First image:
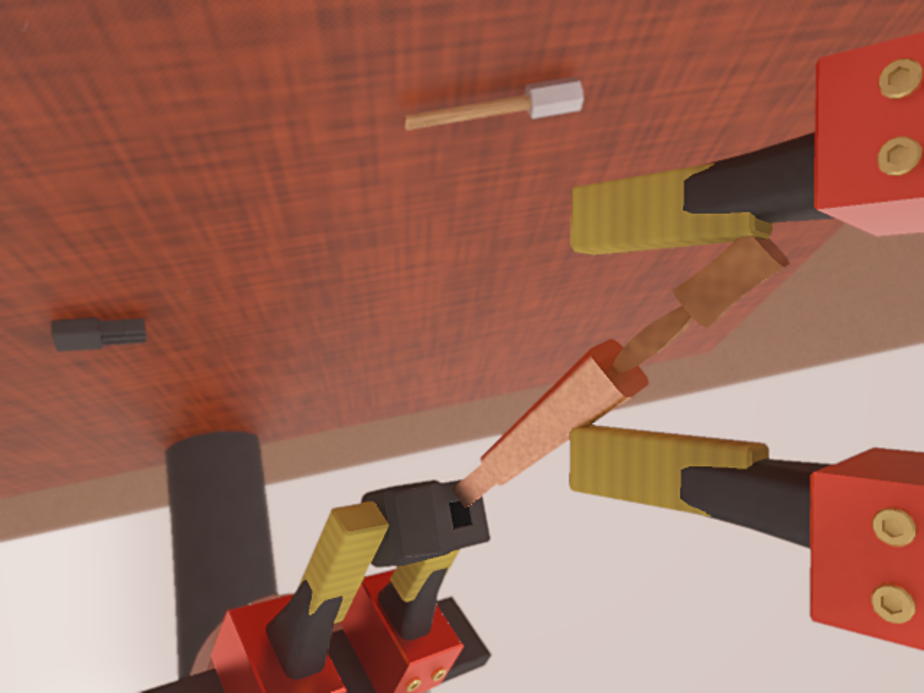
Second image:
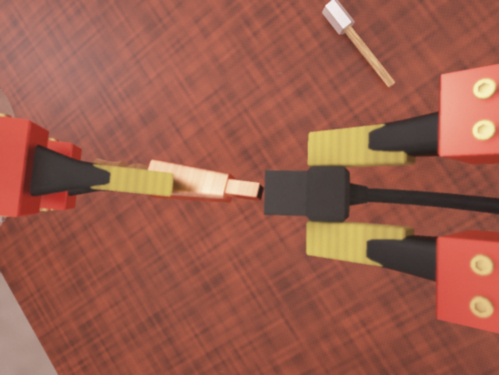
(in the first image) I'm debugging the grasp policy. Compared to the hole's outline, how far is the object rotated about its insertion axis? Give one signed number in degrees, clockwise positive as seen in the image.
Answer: -17°
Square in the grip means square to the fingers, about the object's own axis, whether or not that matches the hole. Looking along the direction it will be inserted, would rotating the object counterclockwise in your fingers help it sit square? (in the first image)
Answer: No
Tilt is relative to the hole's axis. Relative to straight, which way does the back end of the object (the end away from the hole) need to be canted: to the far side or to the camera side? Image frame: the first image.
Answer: Camera side
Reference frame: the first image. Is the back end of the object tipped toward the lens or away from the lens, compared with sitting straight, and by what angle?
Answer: Away from the lens, 6°
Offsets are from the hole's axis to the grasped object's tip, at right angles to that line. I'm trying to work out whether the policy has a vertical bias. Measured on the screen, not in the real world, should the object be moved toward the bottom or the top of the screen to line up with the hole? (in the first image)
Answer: Bottom
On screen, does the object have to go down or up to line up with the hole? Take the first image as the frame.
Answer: Down
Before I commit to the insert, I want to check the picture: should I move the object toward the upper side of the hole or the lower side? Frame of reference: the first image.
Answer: Move it toward the lower side in the picture.
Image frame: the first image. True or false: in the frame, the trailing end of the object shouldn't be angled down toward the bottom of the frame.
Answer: False
